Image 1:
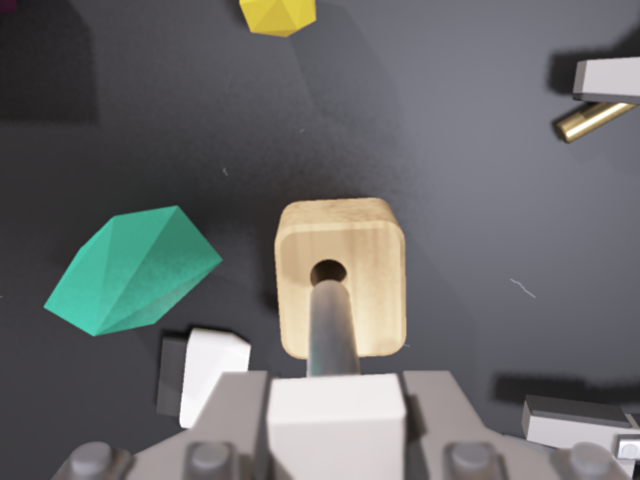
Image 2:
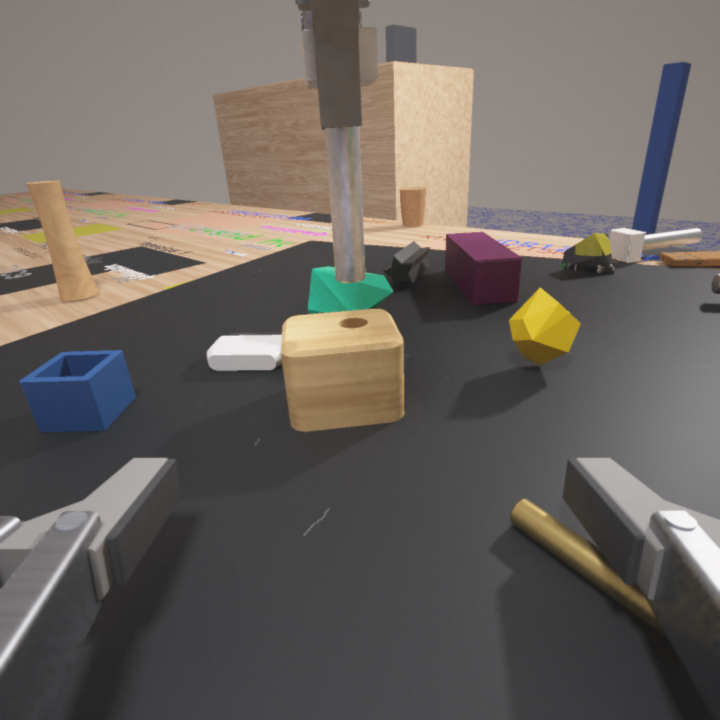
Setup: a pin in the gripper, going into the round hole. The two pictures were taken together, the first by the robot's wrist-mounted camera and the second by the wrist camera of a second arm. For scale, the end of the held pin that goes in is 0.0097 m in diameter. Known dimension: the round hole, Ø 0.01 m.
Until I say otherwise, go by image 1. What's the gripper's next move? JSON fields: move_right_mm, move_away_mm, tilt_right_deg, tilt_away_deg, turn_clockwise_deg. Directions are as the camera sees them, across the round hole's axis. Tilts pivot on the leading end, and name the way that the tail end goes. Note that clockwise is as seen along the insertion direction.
{"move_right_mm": 0.0, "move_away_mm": 0.0, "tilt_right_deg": 0, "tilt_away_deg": 0, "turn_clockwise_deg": 0}
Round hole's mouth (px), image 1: [328, 277]
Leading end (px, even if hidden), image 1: [329, 298]
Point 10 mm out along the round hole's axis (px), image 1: [329, 291]
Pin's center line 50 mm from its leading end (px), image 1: [336, 413]
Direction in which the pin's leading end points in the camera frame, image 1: [-0.01, -0.28, 0.96]
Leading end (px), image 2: [350, 278]
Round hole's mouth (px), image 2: [353, 322]
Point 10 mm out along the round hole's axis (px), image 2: [351, 294]
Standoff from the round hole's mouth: 15.2 mm
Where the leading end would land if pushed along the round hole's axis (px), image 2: [353, 322]
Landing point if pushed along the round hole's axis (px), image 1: [328, 277]
